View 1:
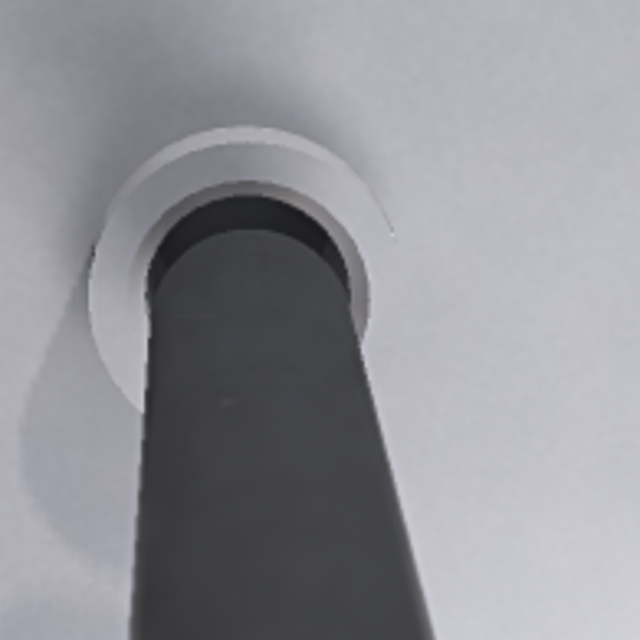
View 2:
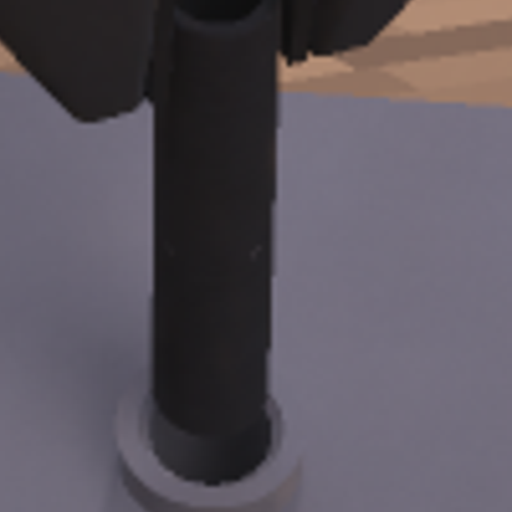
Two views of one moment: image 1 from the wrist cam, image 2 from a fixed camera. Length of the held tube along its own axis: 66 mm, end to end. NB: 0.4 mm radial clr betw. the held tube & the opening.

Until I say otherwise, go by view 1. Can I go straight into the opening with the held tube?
Yes. It's lined up and straight, so slide it straight in.
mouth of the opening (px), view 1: (248, 302)
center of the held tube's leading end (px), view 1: (251, 329)
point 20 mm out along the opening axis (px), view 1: (258, 405)
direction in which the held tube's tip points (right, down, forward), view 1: [-0.09, -0.40, 0.91]
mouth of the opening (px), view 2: (210, 426)
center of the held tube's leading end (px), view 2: (210, 388)
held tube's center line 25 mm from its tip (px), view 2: (212, 245)
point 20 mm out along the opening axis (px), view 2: (212, 315)
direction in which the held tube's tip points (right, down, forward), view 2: [0.10, 0.66, 0.74]
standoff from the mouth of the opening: 6.7 mm
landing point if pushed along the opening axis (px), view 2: (209, 425)
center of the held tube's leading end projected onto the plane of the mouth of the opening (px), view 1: (248, 298)
